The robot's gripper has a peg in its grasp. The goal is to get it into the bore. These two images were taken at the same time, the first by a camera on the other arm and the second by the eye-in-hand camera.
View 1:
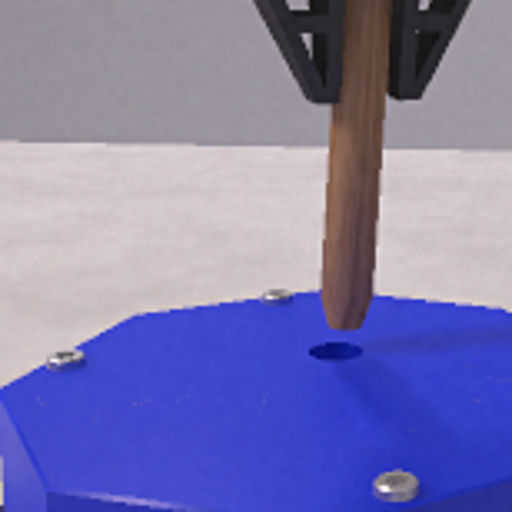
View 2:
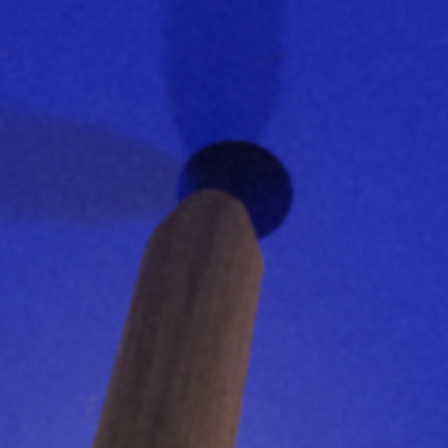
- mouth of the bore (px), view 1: (336, 351)
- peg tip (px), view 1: (344, 326)
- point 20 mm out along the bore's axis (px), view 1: (336, 248)
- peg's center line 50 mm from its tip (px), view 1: (361, 56)
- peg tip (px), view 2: (212, 222)
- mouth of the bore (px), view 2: (234, 192)
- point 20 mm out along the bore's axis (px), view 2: (225, 328)
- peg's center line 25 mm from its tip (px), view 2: (170, 420)
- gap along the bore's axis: 5 mm
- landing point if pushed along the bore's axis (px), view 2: (214, 193)
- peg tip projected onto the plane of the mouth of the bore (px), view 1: (344, 350)

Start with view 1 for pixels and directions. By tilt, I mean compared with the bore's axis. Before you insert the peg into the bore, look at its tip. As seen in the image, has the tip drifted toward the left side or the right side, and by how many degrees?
The left side, 3.0 degrees

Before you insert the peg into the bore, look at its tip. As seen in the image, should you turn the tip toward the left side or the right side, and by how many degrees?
The right side, 3.0 degrees

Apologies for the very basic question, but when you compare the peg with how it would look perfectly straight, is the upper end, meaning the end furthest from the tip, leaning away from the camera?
Yes

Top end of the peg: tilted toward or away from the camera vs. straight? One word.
away

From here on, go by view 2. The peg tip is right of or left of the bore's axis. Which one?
left

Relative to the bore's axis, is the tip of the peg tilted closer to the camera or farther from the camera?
closer
